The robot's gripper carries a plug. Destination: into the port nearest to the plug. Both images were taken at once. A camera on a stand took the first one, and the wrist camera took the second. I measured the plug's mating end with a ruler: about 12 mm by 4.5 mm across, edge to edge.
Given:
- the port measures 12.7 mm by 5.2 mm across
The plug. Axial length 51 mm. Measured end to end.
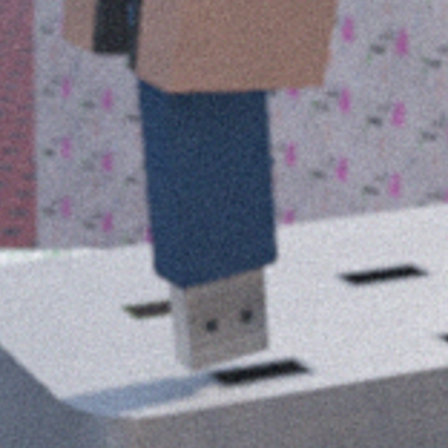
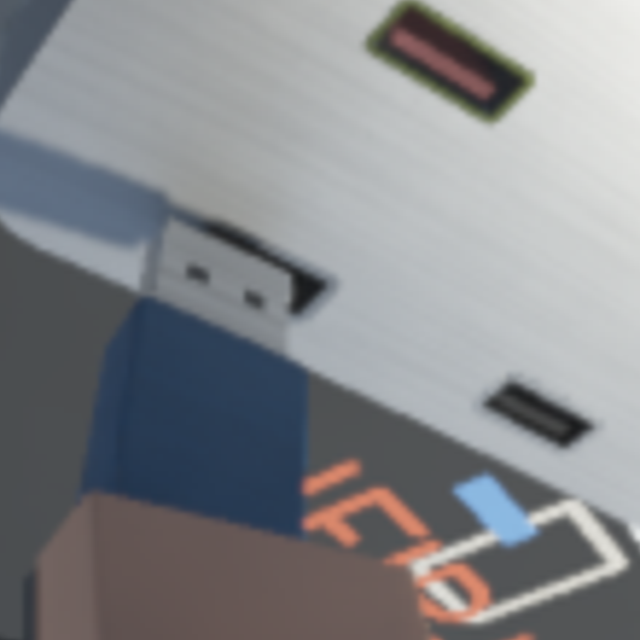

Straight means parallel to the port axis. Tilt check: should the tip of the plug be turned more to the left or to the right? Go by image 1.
left
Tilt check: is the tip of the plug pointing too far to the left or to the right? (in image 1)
right
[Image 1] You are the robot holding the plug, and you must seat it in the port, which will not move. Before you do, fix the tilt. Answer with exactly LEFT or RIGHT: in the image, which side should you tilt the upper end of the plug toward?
RIGHT
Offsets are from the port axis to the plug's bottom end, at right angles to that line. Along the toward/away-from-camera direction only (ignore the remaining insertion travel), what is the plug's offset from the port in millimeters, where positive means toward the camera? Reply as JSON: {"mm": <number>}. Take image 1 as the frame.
{"mm": 1.1}
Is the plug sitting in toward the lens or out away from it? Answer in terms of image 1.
in
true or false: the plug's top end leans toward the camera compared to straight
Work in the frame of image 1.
true
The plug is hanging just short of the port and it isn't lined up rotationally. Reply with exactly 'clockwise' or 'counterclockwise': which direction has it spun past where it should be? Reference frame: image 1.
counterclockwise
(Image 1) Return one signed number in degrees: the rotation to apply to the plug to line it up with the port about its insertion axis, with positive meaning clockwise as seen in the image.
4.6
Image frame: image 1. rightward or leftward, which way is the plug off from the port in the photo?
leftward
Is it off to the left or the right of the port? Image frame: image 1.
left
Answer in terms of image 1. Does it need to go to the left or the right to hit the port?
right
